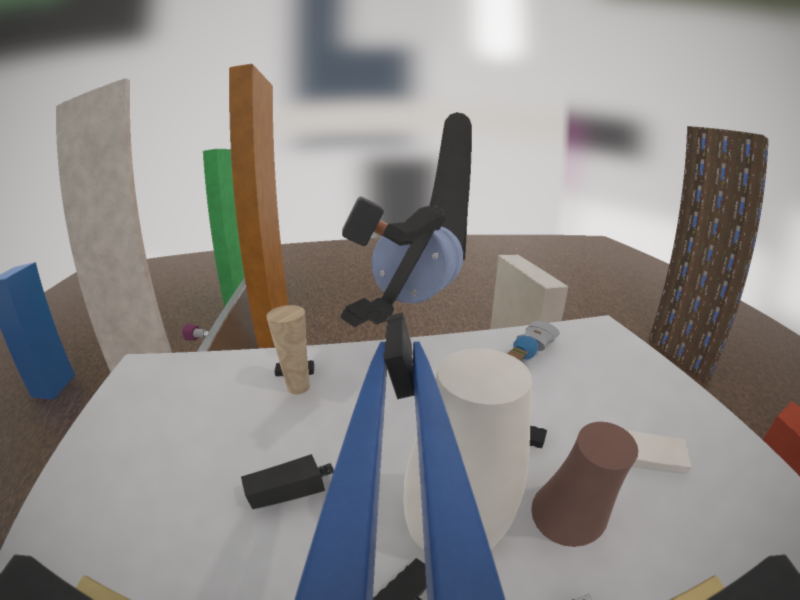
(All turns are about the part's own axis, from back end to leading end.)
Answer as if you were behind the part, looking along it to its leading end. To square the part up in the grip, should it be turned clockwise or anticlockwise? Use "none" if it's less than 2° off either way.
Clockwise
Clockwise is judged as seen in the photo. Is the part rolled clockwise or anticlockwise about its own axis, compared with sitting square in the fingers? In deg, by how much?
Anticlockwise, 15°
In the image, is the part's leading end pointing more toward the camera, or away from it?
Away
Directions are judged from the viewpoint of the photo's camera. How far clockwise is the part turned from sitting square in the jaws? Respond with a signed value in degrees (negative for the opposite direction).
-15
